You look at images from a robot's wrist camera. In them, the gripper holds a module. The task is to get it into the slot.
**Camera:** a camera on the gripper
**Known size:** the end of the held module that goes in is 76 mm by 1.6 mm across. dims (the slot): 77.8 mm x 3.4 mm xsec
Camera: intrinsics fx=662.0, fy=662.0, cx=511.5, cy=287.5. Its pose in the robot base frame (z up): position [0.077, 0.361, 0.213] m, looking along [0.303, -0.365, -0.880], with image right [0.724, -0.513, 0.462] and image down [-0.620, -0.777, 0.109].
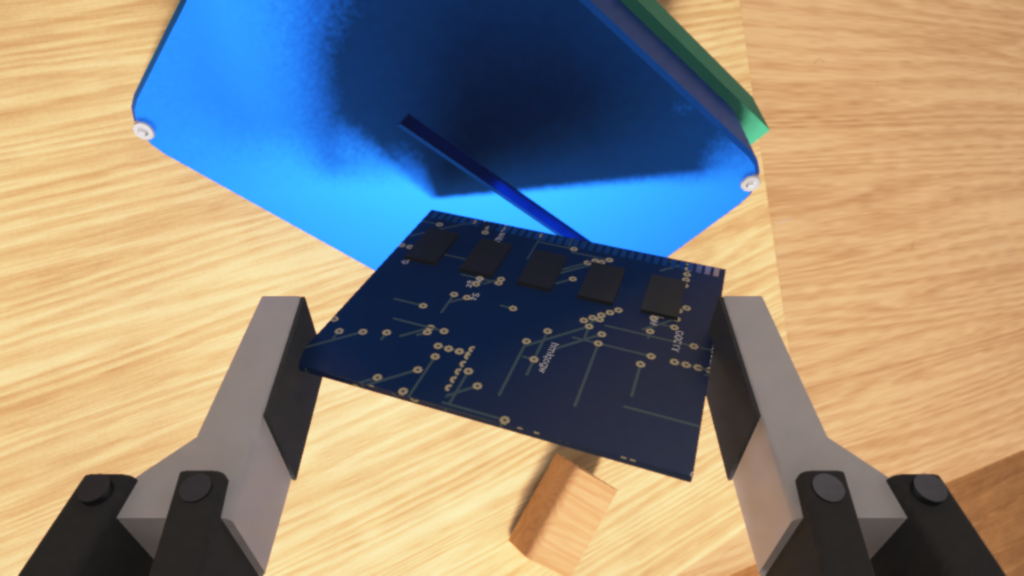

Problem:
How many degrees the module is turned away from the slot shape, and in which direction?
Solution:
41° counterclockwise

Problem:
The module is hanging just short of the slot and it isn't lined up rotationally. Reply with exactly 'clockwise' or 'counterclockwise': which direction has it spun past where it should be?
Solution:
counterclockwise

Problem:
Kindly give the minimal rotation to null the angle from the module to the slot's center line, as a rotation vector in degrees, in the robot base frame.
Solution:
[11, 11, 14]

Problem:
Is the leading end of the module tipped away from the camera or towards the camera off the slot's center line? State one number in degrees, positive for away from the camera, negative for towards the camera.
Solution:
10

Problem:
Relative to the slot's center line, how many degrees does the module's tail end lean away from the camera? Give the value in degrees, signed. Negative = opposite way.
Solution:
-10

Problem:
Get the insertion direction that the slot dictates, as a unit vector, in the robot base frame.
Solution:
[0.65, 0.29, -0.70]

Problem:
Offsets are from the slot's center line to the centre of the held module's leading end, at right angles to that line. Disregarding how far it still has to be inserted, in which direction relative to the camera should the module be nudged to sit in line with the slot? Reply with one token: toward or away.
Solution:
away

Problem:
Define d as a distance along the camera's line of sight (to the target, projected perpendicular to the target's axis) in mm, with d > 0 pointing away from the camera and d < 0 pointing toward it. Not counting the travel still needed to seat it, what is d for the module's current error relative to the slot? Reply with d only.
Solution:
-1

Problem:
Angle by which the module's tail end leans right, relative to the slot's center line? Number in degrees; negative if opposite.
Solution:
-19

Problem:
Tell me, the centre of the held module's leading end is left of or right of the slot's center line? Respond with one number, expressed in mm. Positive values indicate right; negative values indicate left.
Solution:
12

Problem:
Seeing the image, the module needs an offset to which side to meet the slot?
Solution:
The left

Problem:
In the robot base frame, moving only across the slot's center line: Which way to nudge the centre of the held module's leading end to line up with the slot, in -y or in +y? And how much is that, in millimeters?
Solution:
+y, 4 mm

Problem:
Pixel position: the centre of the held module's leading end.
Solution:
[570, 240]

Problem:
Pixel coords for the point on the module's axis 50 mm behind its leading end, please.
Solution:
[501, 368]

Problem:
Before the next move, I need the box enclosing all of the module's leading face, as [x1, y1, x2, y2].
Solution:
[437, 210, 718, 273]

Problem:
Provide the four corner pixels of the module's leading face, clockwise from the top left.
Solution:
[437, 210], [718, 267], [717, 273], [437, 215]

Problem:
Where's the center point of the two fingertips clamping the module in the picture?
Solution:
[512, 331]

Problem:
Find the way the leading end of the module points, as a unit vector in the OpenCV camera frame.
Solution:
[0.33, -0.55, 0.76]

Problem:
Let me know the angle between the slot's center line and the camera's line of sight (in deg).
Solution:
37°

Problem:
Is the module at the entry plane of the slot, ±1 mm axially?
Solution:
No

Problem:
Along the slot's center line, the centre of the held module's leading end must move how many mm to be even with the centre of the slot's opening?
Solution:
18 mm

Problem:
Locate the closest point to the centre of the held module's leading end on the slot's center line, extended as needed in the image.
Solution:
[524, 246]

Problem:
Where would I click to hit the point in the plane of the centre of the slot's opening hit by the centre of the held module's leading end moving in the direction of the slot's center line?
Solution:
[566, 197]
